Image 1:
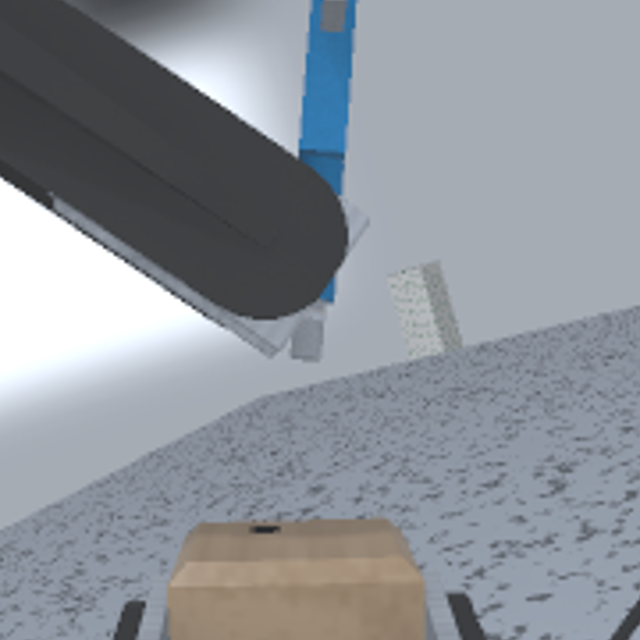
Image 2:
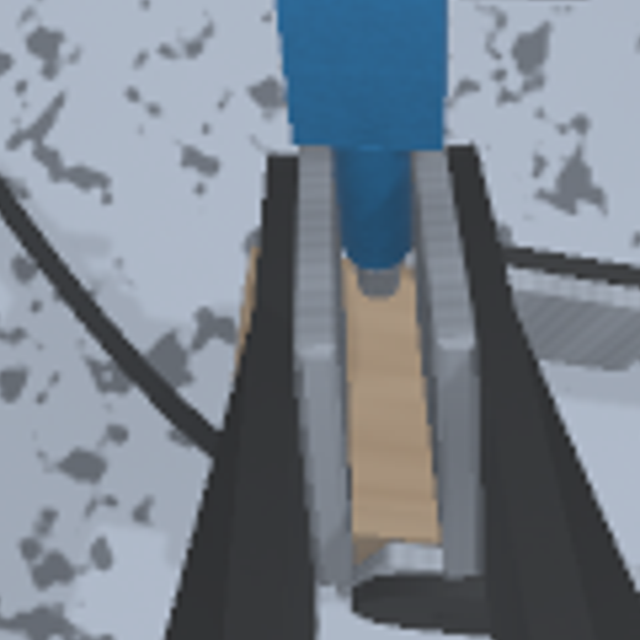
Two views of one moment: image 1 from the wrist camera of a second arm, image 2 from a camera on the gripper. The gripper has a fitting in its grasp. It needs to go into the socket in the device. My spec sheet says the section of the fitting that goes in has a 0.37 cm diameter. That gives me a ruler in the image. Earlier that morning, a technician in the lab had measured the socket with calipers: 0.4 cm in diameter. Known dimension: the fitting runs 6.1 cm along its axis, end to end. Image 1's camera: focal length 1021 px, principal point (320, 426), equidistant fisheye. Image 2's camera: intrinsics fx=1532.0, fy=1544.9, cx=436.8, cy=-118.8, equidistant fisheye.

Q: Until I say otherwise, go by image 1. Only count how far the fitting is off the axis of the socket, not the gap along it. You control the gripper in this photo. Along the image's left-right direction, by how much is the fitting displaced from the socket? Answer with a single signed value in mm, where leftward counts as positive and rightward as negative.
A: -5.3 mm
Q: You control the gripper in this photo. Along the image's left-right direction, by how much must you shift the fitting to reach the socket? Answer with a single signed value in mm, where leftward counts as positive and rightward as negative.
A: +5.3 mm
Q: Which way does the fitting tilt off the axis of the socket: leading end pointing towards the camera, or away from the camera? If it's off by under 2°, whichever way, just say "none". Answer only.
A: Towards
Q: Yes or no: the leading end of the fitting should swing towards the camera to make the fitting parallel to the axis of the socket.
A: No
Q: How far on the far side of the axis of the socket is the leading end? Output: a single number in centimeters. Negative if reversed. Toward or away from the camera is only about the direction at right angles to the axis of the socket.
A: -0.37
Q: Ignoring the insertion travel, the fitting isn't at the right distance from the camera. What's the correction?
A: Move it farther from the camera.
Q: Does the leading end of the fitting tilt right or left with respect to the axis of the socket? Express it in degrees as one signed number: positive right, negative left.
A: -6
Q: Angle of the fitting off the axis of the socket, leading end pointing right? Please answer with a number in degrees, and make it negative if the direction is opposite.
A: -6
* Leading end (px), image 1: (305, 358)
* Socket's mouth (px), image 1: (265, 529)
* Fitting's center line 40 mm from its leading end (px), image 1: (330, 38)
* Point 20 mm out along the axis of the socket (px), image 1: (260, 366)
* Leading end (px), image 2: (378, 281)
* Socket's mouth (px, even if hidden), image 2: (303, 414)
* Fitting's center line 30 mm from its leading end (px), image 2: (367, 60)
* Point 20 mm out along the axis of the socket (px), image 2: (328, 340)
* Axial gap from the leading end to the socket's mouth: 2.10 cm
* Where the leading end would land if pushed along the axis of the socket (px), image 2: (346, 365)
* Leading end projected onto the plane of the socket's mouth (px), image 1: (309, 535)
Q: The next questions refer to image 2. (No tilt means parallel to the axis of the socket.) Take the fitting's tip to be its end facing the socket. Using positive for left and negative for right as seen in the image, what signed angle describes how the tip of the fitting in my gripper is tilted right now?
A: -11°
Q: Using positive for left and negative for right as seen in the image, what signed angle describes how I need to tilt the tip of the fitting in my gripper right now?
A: 11°
